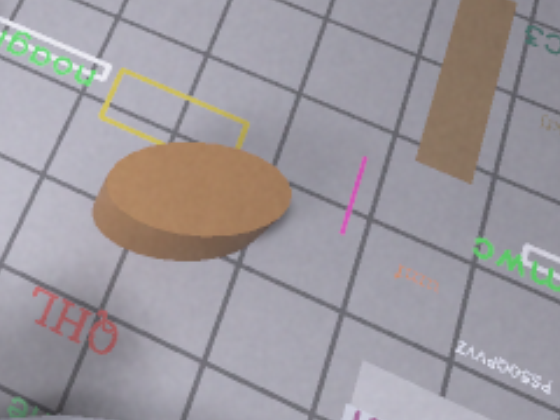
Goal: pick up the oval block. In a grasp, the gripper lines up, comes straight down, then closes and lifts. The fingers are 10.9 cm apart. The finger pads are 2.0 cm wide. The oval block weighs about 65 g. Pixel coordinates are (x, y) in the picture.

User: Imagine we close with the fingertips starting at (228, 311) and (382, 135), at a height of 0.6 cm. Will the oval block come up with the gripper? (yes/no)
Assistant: no
